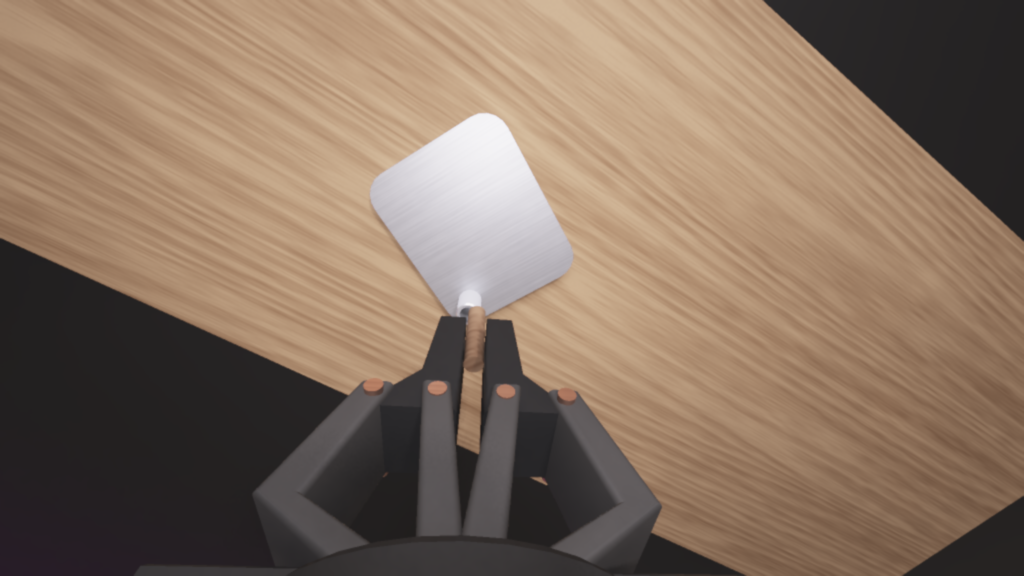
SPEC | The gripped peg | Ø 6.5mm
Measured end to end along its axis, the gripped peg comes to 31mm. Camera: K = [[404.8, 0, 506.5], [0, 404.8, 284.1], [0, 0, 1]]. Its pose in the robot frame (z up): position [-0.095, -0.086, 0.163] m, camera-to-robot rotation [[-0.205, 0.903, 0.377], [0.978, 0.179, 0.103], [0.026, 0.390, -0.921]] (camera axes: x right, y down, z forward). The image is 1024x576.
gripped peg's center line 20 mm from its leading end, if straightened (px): [474, 339]

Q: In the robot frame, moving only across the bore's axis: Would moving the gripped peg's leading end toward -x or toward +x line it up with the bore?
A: +x

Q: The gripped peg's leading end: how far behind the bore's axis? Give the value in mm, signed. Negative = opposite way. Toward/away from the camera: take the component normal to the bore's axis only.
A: -5.1

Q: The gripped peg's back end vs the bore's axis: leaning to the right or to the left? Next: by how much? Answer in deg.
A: right, 1°
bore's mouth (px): [468, 314]

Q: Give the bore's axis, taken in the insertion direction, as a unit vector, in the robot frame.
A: [0.00, 0.00, -1.00]
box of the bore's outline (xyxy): [459, 307, 476, 322]

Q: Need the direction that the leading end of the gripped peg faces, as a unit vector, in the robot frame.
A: [-0.09, -0.02, -1.00]
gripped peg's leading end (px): [477, 312]

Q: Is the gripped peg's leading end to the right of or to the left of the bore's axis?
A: right

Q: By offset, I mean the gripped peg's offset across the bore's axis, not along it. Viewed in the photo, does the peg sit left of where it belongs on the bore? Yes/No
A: No
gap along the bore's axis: 7.5 mm

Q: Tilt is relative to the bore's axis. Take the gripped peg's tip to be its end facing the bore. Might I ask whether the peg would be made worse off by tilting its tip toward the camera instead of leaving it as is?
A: Yes
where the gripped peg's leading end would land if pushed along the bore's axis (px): [477, 304]
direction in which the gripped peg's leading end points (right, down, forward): [-0.03, -0.47, 0.88]
